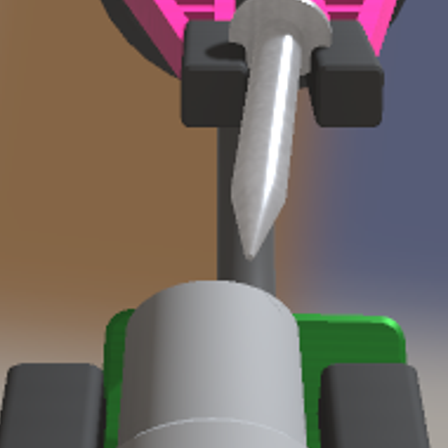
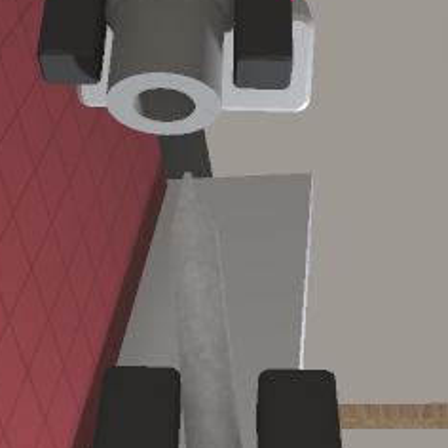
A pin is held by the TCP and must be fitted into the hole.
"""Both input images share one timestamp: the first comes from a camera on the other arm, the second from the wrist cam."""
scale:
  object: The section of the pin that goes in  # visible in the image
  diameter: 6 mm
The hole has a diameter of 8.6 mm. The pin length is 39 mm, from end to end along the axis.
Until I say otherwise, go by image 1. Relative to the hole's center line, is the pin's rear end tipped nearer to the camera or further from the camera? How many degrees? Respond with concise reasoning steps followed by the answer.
Tip at (249, 257)
30 mm back along its center line: (274, 74)
If it were straight, that would be at (243, 70)
The difference has a component of 3.2 px further from the camera
At about 6.35 px/mm, that's 3.2 / 6.35 = 0.5 mm
Its rear end leans asin(0.5 / 30) = 1° that way, so its tip points nearer to the camera
Answer: further, 1 degree

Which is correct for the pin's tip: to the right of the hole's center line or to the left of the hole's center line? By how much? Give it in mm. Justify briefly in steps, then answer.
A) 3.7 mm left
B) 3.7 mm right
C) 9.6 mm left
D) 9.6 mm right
Tip at (249, 257), hole at (212, 337)
Gap along the axis ≈ 11.5 mm
Pushed straight in, it lands at (253, 352)
Its miss has a component of 40.6 px to the right
Scale that way ≈ 10.88 px/mm
Offset = 40.6 / 10.88 = 3.7 mm
Answer: B

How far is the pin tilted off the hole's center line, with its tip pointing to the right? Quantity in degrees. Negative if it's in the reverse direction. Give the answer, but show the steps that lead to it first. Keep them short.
Tip at (249, 257)
30 mm back along its center line: (274, 74)
If it were straight, that would be at (243, 70)
The difference has a component of 31.7 px to the right
At about 8.17 px/mm, that's 31.7 / 8.17 = 3.9 mm
Its rear end leans asin(3.9 / 30) = 7° that way, so its tip points to the left
Answer: -7

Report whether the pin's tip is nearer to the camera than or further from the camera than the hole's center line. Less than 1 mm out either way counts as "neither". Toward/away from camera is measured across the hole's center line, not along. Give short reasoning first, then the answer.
Tip at (249, 257), hole at (212, 337)
Gap along the axis ≈ 11.5 mm
Pushed straight in, it lands at (253, 352)
Its miss has a component of 14.9 px further from the camera
Scale that way ≈ 6.88 px/mm
Offset = 14.9 / 6.88 = 2.2 mm
Answer: further
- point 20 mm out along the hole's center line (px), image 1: (212, 182)
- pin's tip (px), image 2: (187, 173)
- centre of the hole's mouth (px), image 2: (163, 105)
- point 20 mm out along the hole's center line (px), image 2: (154, 241)
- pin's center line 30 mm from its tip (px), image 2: (210, 414)
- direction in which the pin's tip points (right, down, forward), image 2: [-0.12, -0.83, 0.55]
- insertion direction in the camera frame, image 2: [0.01, -0.84, 0.55]
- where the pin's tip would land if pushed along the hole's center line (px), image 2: (191, 97)

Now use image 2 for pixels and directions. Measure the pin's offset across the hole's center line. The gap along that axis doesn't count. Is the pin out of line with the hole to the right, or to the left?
right

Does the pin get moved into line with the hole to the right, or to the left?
left
